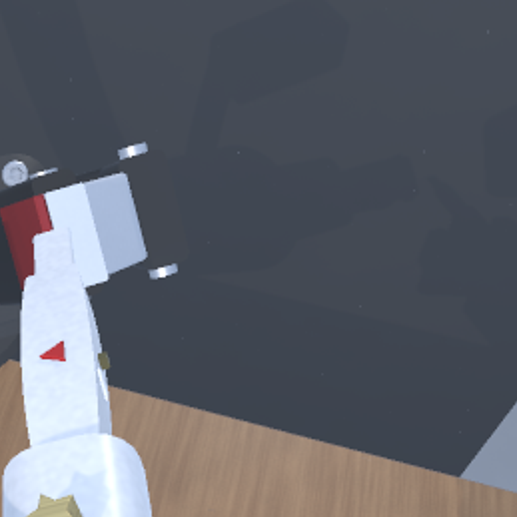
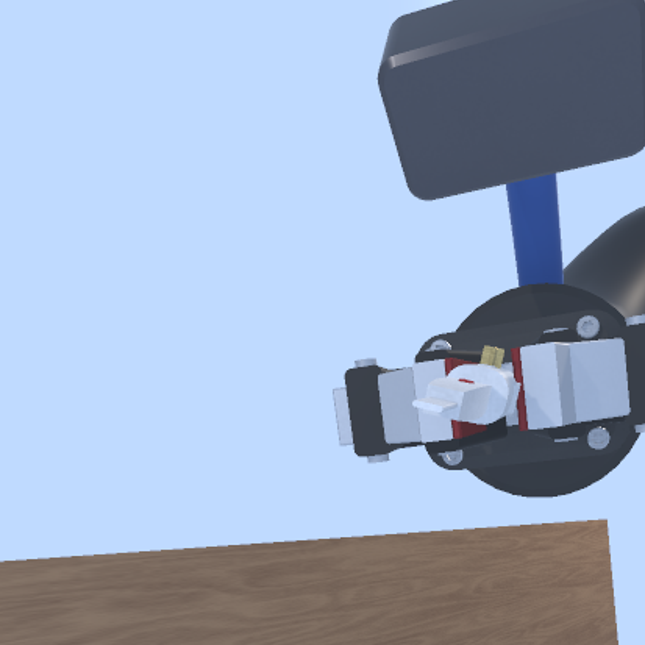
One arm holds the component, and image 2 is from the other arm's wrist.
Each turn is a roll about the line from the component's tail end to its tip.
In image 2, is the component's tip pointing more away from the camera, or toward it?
toward

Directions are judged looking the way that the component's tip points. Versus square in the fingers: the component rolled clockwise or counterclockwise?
counterclockwise

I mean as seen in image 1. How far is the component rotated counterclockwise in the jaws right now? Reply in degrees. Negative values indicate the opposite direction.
+19.8
